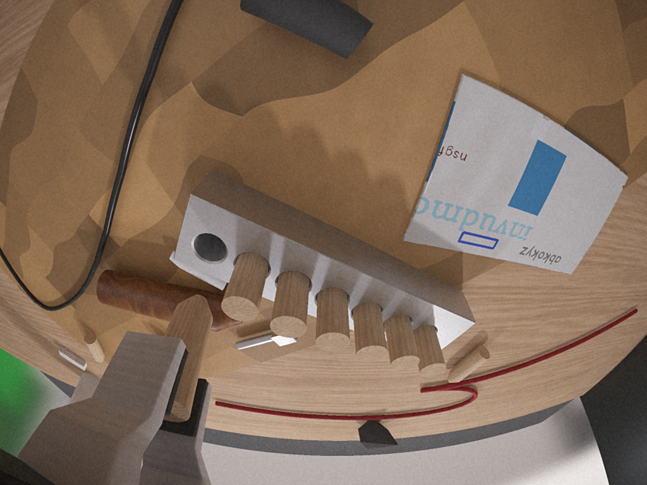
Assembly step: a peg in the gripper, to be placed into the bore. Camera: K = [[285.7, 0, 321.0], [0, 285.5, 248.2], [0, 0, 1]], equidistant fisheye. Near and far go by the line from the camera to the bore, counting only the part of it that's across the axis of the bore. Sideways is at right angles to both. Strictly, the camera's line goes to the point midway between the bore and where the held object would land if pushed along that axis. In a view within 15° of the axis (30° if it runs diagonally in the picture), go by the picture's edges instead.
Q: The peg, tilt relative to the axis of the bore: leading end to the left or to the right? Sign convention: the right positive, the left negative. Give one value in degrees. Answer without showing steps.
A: -1
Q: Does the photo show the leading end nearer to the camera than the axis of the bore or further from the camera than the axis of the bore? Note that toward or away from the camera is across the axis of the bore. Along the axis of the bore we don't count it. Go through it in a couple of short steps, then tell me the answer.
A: Leading end at [199, 301], bore at [209, 249]
Gap along the axis ≈ 24.0 mm
Pushed straight in, it lands at [216, 261]
Its miss has a component of 8.1 px further from the camera
Scale that way ≈ 1.64 px/mm
Offset = 8.1 / 1.64 = 4.9 mm
Answer: further
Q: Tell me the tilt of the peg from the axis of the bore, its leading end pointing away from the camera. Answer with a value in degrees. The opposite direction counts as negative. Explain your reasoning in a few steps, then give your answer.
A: If it were straight, the peg would be seen about 53° from end-on
It's seen about 42° from end-on
Its tail end leans 53 - 42 = 11° nearer to the camera, so its leading end points further from the camera
Answer: 11
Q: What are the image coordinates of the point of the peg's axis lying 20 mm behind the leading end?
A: [186, 337]
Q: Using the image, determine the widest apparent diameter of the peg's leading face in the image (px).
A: 16 px
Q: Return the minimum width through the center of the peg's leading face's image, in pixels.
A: 12 px
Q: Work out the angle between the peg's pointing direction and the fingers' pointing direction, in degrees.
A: 11°
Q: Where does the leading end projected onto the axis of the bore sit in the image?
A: [190, 288]
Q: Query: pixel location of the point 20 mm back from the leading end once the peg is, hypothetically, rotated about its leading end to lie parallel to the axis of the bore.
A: [182, 343]
